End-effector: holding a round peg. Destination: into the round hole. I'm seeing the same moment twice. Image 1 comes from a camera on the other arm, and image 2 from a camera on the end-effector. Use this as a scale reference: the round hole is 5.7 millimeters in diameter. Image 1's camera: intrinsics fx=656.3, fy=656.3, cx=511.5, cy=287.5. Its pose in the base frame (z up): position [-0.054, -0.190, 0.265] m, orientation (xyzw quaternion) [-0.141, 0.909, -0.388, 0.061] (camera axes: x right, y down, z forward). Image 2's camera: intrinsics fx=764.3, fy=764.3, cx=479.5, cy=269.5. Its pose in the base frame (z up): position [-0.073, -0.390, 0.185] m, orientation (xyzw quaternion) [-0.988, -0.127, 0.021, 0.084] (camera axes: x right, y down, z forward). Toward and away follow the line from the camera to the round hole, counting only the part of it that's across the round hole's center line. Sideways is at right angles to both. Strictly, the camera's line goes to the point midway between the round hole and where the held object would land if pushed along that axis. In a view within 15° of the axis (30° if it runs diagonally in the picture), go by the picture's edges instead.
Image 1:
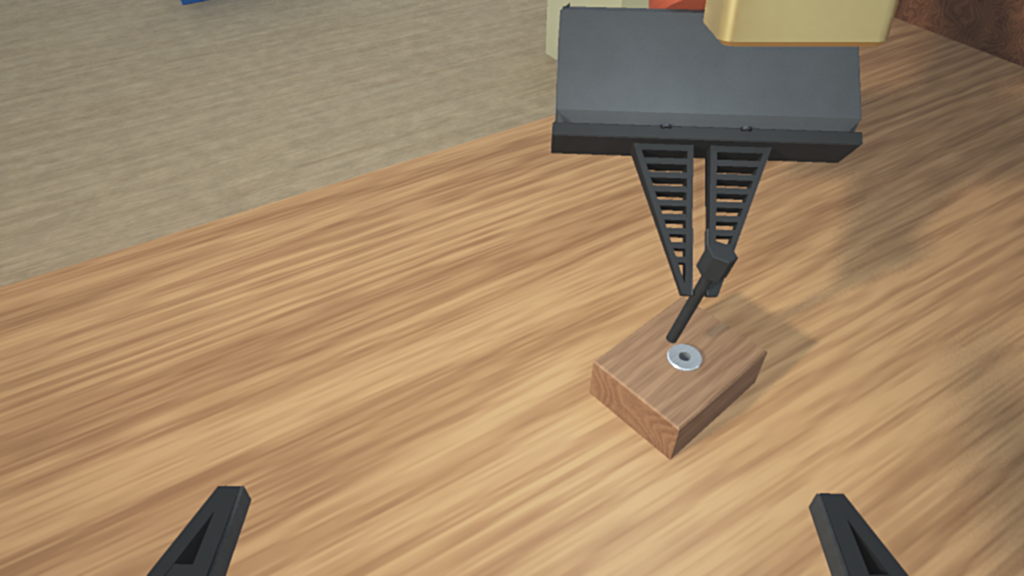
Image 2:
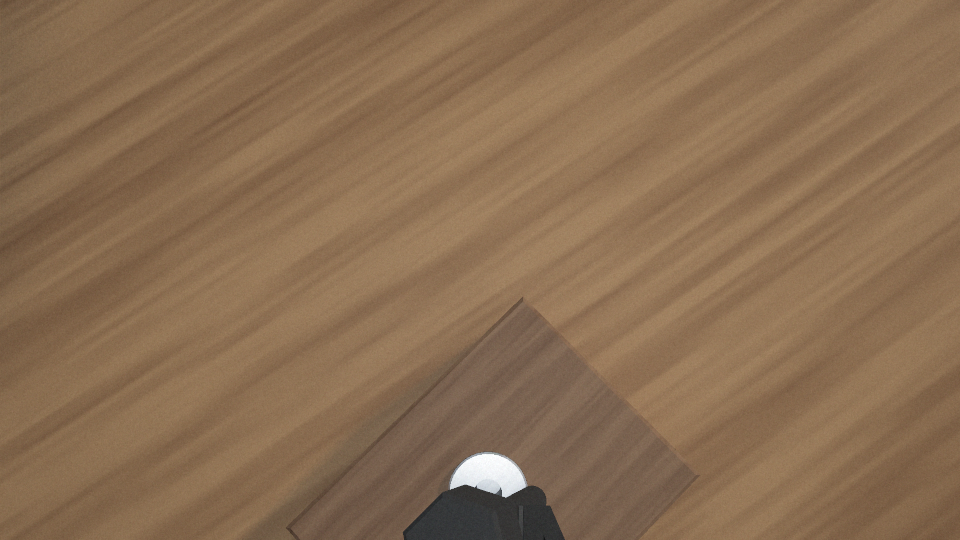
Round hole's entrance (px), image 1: (684, 356)
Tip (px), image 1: (671, 338)
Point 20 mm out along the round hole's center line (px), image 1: (692, 327)
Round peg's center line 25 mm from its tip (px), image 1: (692, 302)
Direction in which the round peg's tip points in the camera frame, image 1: [-0.20, 0.69, 0.70]
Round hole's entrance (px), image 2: (487, 493)
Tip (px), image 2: (532, 500)
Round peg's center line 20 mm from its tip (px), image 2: (512, 513)
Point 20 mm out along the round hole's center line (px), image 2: (486, 507)
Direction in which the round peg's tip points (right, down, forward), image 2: [0.23, 0.18, 0.96]
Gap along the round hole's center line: 12 mm
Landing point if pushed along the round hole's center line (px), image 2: (529, 492)
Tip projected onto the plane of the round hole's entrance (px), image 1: (667, 356)

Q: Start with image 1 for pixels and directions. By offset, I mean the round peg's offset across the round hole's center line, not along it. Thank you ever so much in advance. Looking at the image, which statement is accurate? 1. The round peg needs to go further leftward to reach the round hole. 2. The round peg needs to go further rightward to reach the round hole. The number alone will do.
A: 2

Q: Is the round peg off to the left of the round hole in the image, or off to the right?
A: It's off to the left.

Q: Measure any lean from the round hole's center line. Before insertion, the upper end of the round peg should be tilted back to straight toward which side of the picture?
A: Left

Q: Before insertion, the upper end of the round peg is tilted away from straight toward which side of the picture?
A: Right

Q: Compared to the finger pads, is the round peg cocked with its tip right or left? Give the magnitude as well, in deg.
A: 11.8 degrees left
